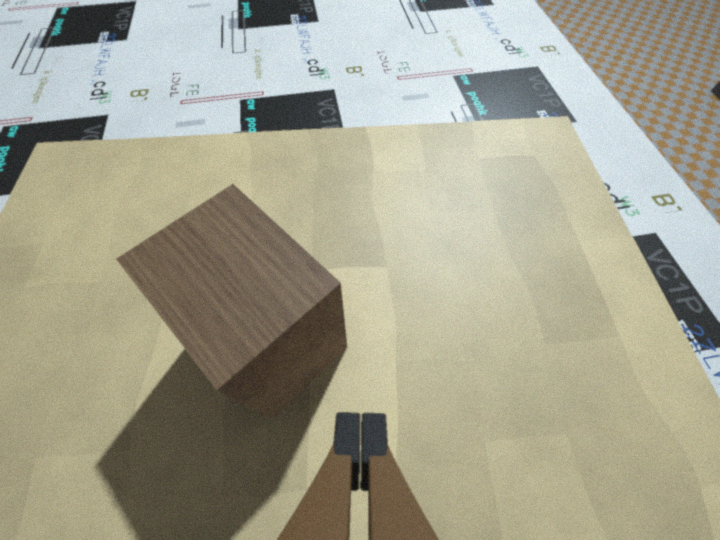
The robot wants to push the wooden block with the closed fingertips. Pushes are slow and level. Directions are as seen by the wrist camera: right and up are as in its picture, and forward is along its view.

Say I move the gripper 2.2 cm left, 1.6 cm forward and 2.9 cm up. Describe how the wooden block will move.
It slides, and turns counterclockwise by about 5° (seen from above).

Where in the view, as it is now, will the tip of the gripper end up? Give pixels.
[303, 331]

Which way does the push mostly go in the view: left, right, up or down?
up

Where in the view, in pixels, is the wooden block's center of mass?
[254, 311]

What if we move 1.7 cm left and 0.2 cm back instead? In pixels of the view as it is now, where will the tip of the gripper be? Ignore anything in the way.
[310, 429]

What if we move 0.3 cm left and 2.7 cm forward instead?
[353, 397]
